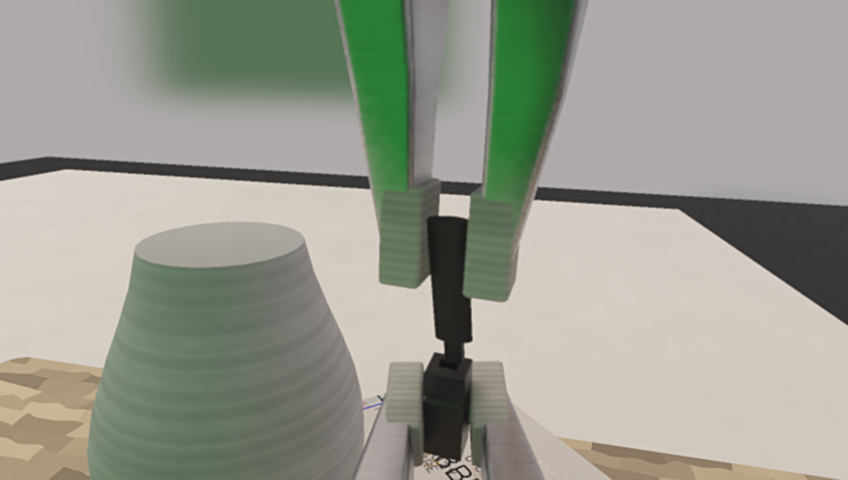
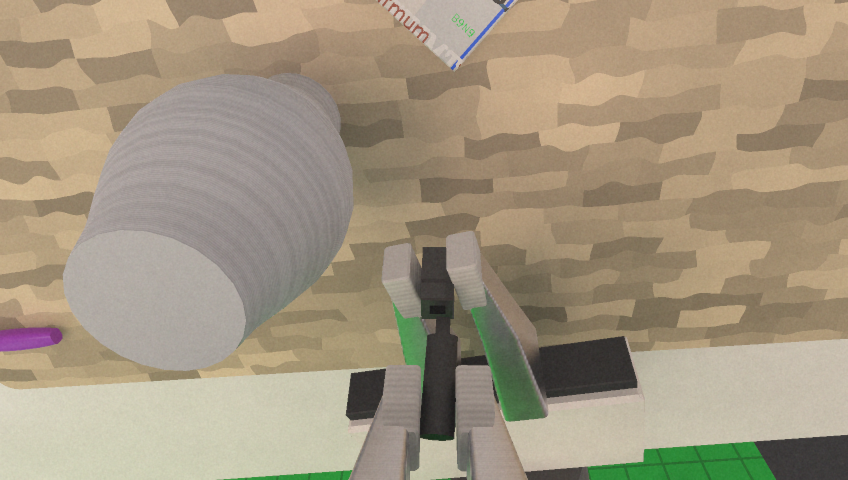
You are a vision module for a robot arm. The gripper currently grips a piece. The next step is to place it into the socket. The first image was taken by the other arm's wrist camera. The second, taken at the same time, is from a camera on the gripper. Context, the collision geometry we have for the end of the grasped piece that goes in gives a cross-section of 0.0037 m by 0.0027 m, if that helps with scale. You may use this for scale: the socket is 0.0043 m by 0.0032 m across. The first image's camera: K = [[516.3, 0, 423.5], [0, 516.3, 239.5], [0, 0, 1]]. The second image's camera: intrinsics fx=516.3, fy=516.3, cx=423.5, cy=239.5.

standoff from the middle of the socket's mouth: 0.25 cm
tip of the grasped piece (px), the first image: (454, 359)
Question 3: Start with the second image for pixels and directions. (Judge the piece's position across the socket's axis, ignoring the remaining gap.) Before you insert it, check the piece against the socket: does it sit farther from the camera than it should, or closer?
Farther
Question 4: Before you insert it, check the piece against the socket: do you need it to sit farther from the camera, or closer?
Closer
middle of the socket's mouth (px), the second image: (437, 309)
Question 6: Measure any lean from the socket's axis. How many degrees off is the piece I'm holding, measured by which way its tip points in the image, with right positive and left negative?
3°
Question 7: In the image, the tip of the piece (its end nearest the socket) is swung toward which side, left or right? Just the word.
right
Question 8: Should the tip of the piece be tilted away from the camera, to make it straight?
Yes
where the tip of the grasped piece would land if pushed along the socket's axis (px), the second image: (443, 313)
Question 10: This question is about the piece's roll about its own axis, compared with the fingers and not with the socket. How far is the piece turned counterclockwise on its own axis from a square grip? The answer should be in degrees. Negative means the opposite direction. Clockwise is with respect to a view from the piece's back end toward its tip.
0
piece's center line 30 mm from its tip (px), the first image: (447, 232)
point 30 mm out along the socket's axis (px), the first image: (453, 235)
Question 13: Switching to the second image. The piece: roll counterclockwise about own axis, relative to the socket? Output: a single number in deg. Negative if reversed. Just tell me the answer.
0
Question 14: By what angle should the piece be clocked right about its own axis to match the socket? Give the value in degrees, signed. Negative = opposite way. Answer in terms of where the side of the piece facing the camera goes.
0
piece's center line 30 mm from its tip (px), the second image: (437, 425)
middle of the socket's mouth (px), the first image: (448, 364)
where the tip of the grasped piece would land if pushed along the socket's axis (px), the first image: (454, 369)
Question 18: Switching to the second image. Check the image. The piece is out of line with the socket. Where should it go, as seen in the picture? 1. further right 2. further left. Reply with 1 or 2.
2
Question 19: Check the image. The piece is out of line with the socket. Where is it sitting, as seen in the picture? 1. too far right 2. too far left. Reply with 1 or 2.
1
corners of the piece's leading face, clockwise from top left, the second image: (436, 316), (450, 316), (450, 323), (436, 322)
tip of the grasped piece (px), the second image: (443, 319)
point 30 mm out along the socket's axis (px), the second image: (437, 405)
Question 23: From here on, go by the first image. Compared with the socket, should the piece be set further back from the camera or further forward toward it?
Further back
